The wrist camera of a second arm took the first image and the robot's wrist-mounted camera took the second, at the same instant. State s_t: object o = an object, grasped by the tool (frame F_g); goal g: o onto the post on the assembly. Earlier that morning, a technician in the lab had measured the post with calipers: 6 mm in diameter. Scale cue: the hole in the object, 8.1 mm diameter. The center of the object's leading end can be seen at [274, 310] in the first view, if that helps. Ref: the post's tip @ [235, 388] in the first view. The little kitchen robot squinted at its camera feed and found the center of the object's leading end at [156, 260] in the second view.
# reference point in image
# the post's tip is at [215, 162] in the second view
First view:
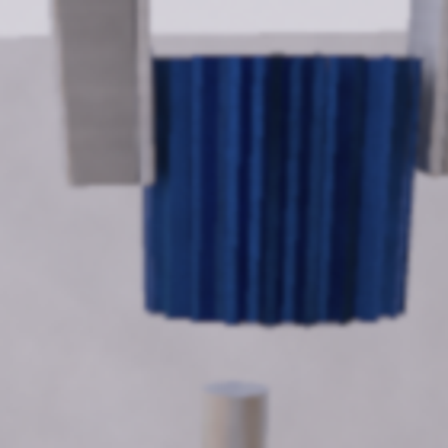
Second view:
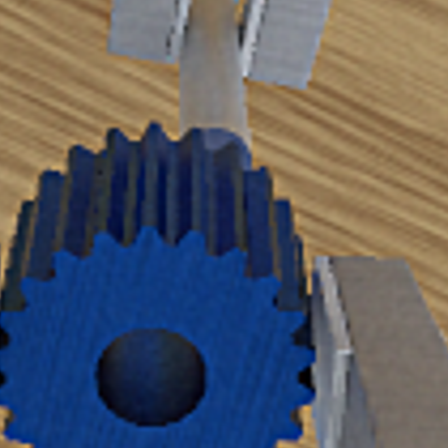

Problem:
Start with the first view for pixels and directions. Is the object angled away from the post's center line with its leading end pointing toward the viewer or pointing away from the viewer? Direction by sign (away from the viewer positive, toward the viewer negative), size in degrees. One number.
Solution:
-3
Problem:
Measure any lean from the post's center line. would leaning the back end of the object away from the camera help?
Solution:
no
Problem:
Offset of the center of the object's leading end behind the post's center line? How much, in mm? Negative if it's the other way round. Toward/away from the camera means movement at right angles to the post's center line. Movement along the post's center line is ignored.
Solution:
7
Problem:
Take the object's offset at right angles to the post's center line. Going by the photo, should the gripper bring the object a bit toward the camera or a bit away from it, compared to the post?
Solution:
A bit toward the camera, 7 mm.
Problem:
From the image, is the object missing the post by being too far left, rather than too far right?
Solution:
No
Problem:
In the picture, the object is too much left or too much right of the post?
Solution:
Too much right
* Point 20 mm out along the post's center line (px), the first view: [241, 140]
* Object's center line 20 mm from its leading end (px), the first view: [281, 63]
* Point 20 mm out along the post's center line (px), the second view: [220, 252]
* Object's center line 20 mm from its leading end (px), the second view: [151, 375]
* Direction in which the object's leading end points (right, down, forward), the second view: [0.04, -0.47, 0.88]
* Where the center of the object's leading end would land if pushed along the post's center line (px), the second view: [157, 236]
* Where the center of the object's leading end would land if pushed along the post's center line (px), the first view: [271, 371]
